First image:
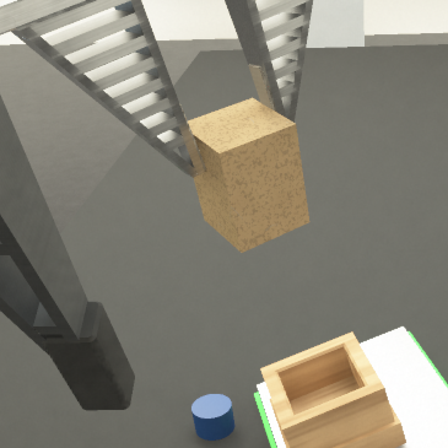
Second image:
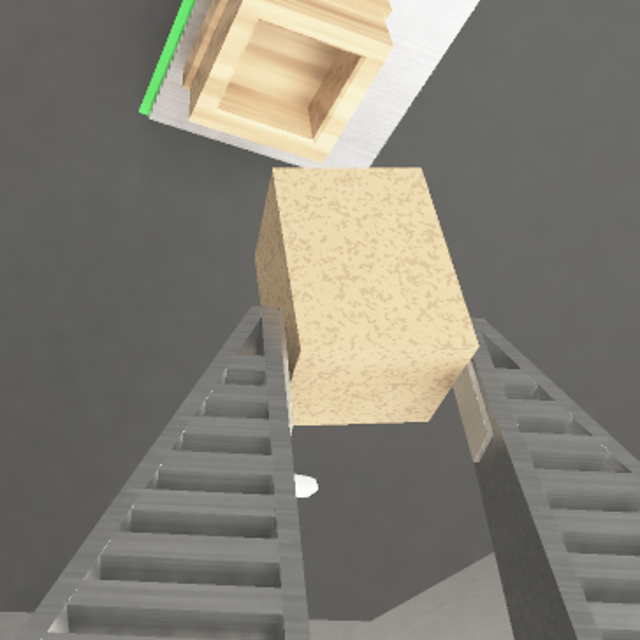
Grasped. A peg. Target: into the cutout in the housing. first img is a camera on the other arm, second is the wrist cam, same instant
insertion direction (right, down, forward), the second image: [0.02, -0.63, 0.78]
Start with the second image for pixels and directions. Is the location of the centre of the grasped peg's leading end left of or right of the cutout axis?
right
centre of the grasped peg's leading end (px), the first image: (256, 221)
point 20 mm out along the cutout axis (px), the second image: (292, 127)
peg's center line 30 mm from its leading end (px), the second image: (361, 349)
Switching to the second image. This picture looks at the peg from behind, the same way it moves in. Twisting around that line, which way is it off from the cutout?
Counterclockwise.
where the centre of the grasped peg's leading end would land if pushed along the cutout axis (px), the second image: (304, 44)
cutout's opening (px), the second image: (287, 85)
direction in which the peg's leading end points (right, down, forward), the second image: [-0.06, -0.75, 0.66]
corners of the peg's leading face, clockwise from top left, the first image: (204, 219), (269, 192), (309, 222), (241, 253)
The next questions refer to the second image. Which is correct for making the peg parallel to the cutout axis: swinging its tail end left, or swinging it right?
left
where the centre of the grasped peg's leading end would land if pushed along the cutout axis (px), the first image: (308, 360)
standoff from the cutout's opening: 67.9 mm
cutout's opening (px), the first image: (319, 377)
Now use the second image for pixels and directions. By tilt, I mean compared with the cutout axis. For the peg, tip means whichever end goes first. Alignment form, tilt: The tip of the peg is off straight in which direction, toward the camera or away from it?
The tip is off straight by 10.5° toward the camera.
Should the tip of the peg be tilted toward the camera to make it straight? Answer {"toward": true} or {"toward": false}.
{"toward": false}
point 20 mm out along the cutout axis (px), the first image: (305, 340)
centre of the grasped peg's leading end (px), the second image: (333, 214)
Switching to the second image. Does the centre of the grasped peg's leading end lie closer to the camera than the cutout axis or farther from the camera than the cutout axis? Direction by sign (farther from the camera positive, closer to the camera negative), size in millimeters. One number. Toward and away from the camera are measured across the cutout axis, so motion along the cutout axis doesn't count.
-12.3
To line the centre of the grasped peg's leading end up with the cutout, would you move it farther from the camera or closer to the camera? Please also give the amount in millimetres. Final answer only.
farther, 12.3 mm
